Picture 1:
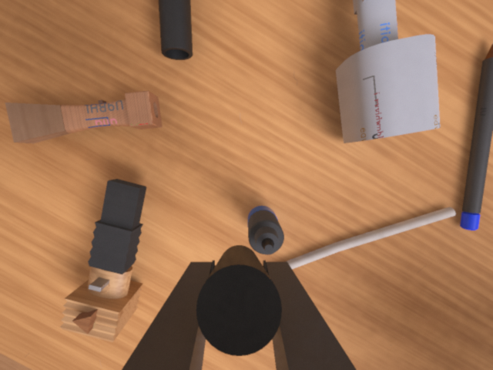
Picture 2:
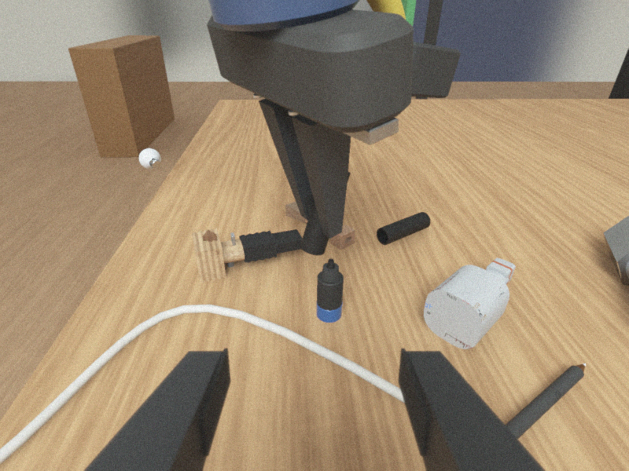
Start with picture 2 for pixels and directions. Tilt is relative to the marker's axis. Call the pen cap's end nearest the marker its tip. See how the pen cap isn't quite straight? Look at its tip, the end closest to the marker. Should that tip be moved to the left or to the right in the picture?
Right

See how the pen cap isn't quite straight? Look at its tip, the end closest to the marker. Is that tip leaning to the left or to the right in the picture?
Left

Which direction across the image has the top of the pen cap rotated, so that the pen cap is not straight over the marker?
Right

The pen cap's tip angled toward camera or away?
toward

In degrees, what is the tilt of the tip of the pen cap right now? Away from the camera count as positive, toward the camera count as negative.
-9°

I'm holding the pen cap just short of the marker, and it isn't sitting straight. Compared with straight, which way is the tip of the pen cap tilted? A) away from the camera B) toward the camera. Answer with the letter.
B

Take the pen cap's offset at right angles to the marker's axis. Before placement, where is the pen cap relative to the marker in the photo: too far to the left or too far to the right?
It's too far to the left.

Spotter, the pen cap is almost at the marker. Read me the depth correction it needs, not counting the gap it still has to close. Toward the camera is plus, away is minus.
+6.5 mm

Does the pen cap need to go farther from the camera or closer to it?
Closer to the camera, by 6.5 mm.
